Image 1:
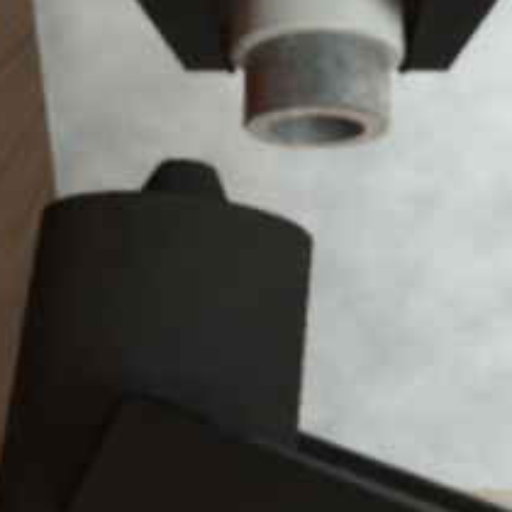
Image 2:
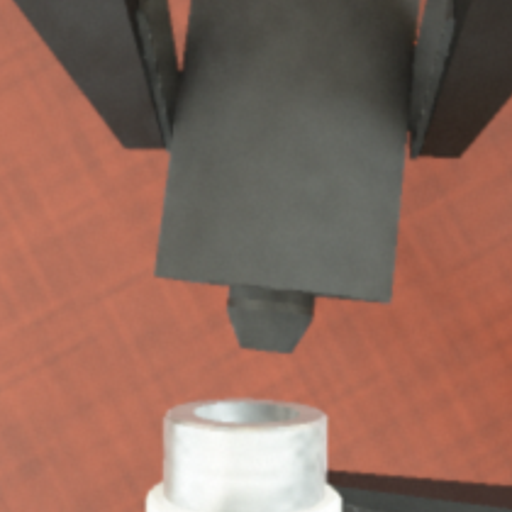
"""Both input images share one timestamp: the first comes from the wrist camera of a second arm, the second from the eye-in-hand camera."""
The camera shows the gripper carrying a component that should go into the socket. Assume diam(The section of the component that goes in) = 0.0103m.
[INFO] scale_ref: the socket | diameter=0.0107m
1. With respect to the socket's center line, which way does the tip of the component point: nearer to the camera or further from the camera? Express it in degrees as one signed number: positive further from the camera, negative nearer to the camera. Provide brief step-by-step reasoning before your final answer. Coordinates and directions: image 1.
If it were straight, the component would be seen about 76° from end-on
It's seen about 72° from end-on
Its tail end leans 76 - 72 = 4° nearer to the camera, so its tip points further from the camera
Answer: 4
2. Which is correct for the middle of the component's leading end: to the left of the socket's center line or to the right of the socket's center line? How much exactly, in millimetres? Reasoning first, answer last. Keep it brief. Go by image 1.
Tip at (187,168), socket at (316,129)
Gap along the axis ≈ 4.7 mm
Pushed straight in, it lands at (189,126)
Its miss has a component of 127.8 px to the left
Scale that way ≈ 9.19 px/mm
Offset = 127.8 / 9.19 = 13.9 mm
Answer: left, 13.9 mm
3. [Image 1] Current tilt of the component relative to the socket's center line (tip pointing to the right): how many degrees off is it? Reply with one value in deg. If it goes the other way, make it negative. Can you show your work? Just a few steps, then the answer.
Tip at (187,168)
20 mm back along its center line: (164,357)
If it were straight, that would be at (180,359)
The difference has a component of 14.7 px to the left
At about 10.06 px/mm, that's 14.7 / 10.06 = 1.5 mm
Its tail end leans asin(1.5 / 20) = 4° that way, so its tip points to the right
Answer: 4
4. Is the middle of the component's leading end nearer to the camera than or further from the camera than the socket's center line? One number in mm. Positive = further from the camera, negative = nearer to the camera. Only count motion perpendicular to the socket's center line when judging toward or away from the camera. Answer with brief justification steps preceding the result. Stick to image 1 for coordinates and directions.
Image 1: tip at (187,168), socket at (316,129)
Image 2: tip at (265,350), socket at (246,412)
Let g be the gap along the axis, d the offset away from image 1's camera, and s the offset to the right in image 1
s ≈ -13.9 mm
In image 1 it looks 4.1 mm out along the axis: 0.96 g + 0.29 d + 0.02 s = 4.1
In image 2 it looks 2.0 mm across the axis (right is positive): -0.99 d - 0.12 s = 2.0
Solving: g = 4.7 mm, d = -0.3 mm
Answer: -0.3
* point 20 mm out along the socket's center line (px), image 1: (316,313)
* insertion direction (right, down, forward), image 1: [0.00, -0.97, 0.25]
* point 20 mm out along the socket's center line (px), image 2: (252,214)
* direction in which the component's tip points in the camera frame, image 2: [-0.11, 0.99, -0.08]
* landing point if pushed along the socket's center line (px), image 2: (264,390)
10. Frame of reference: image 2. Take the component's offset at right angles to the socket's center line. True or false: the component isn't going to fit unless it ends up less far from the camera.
True
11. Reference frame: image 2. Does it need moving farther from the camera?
No.
